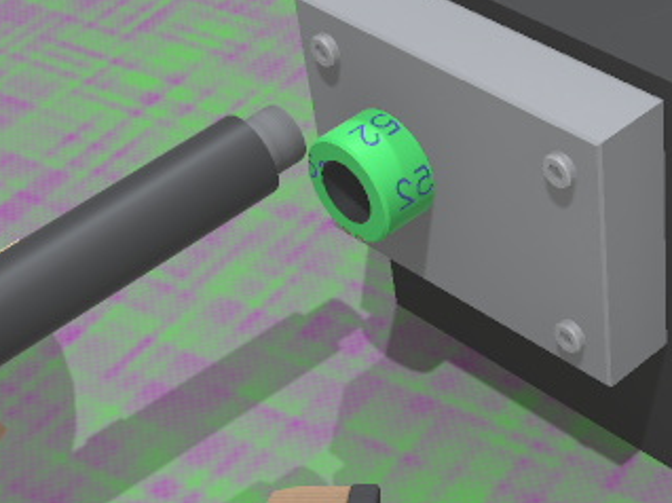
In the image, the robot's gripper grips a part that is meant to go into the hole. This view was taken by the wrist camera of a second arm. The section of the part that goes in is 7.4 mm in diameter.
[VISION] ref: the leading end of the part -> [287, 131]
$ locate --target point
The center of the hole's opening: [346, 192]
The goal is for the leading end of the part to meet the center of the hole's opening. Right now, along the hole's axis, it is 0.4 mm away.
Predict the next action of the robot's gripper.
Tilt the part's rear end 4° nearer to the camera, pivoting on its tip. Shift the part 10 mm toward the bottom of the picture and 3 mm nearer to the camera. Then push it straight in.
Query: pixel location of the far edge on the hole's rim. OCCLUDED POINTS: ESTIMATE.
[331, 200]
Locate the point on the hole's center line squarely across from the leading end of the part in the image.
[343, 193]
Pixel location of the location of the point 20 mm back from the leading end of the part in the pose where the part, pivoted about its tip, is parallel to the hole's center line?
[153, 211]
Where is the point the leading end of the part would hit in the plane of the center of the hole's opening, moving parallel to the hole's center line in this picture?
[289, 129]
